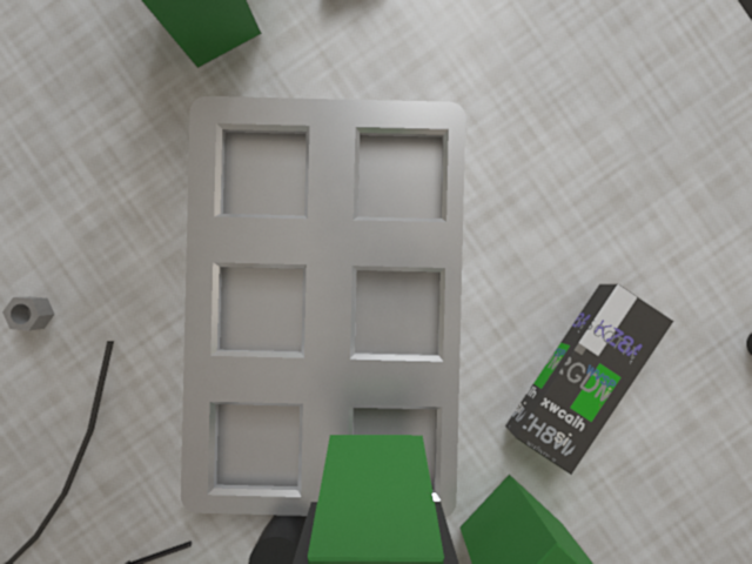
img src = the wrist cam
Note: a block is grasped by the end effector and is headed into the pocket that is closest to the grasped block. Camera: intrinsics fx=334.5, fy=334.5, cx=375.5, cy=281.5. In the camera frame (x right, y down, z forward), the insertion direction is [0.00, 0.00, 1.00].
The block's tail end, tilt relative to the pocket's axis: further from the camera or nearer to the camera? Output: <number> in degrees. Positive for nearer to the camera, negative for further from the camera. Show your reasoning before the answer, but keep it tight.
Leading end at (376, 469)
30 mm back along its center line: (376, 543)
If it were straight, that would be at (376, 519)
The difference has a component of 27.2 px further from the camera
At about 2.93 px/mm, that's 27.2 / 2.93 = 9.3 mm
Its tail end leans asin(9.3 / 30) = 18° that way, so its leading end points nearer to the camera
So: -18
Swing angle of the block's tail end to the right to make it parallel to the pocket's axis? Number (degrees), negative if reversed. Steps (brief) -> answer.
Leading end at (376, 469)
30 mm back along its center line: (376, 543)
If it were straight, that would be at (376, 519)
The difference has a component of 1.8 px to the left
At about 2.93 px/mm, that's 1.8 / 2.93 = 0.6 mm
Its tail end leans asin(0.6 / 30) = 1° that way, so its leading end points to the right
So: 1
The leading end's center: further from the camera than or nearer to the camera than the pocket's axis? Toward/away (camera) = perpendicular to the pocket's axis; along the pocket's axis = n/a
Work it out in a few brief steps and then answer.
Leading end at (376, 469), pocket at (394, 452)
Gap along the axis ≈ 19.0 mm
Pushed straight in, it lands at (376, 447)
Its miss has a component of 5.7 px nearer to the camera
Scale that way ≈ 2.06 px/mm
Offset = 5.7 / 2.06 = 2.8 mm
So: nearer
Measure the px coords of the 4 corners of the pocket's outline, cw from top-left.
(352, 408), (438, 411), (436, 496), (350, 494)
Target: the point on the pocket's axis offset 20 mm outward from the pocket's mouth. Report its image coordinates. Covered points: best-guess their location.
(397, 476)
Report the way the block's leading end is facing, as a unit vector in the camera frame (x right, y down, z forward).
[0.00, -0.31, 0.95]
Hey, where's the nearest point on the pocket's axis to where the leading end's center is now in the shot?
(396, 475)
